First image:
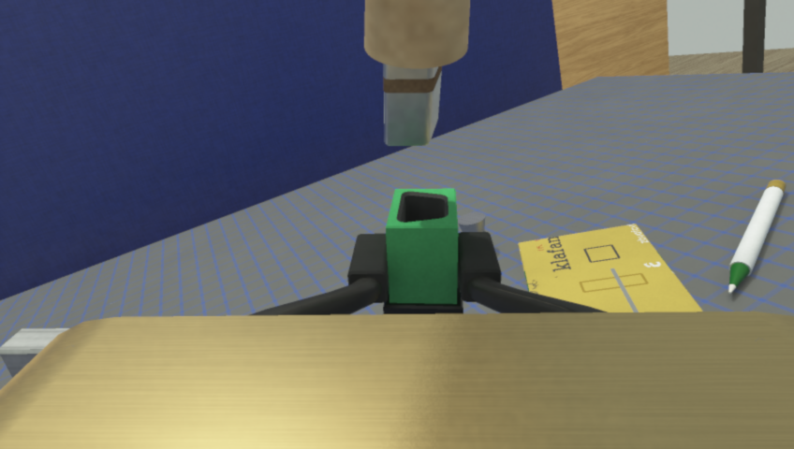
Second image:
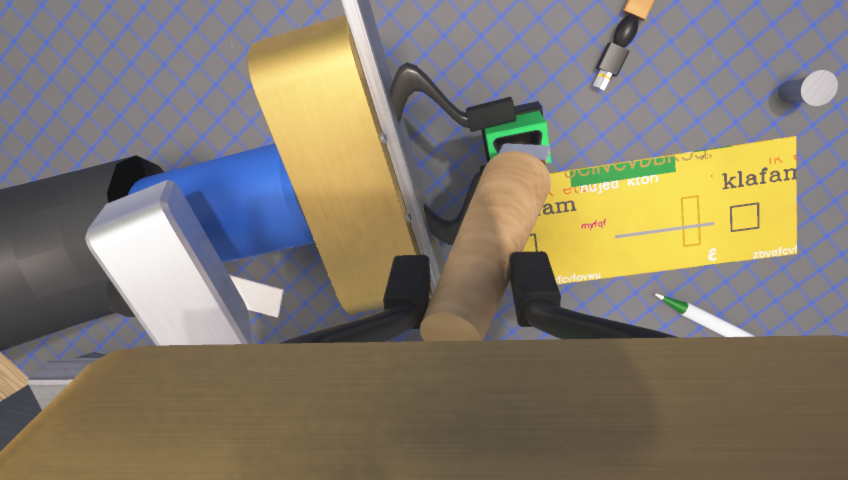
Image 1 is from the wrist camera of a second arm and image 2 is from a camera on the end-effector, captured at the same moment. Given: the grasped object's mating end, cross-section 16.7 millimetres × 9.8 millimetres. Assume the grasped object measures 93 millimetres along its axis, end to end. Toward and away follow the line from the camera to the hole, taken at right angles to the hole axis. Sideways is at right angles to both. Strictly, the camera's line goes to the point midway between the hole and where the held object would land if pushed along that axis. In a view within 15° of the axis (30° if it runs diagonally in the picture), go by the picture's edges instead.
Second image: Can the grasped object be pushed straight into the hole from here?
Not yet. Swing the grasped object's rear end 17.3 degrees right, pivoting on its tip. Twist it 9.0 degrees counterclockwise, as seen from its rear end. Move the grasped object 1.4 mm left and 1.9 mm to the far side. Then guide it straight in.
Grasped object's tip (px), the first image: (413, 129)
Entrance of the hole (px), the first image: (423, 205)
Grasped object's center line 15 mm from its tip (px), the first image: (415, 66)
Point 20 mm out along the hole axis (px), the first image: (422, 124)
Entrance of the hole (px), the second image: (518, 148)
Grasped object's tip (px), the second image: (526, 156)
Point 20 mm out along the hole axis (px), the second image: (524, 164)
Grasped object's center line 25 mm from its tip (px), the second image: (512, 188)
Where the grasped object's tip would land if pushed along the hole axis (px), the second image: (520, 142)
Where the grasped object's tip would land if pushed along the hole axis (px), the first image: (414, 204)
